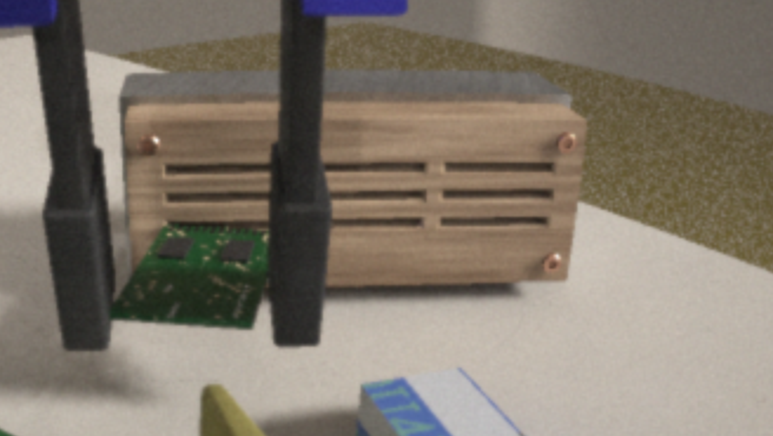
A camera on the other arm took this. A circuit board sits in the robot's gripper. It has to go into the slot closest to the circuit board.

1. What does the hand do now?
Swing the circuit board's rear end 11 degrees to the right, pivoting on its leading end. Shift the circuit board 1 mm to the right. Then push it straight in.
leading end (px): [222, 230]
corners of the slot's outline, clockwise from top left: [166, 223], [286, 221], [286, 229], [167, 231]
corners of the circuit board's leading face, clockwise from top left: [164, 224], [281, 230], [281, 236], [164, 230]
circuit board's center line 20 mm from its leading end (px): [207, 262]
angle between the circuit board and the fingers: 74 degrees
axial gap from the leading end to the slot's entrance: 3 mm
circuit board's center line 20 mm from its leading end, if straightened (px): [224, 264]
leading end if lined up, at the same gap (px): [227, 230]
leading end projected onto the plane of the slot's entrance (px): [221, 226]
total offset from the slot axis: 1 mm
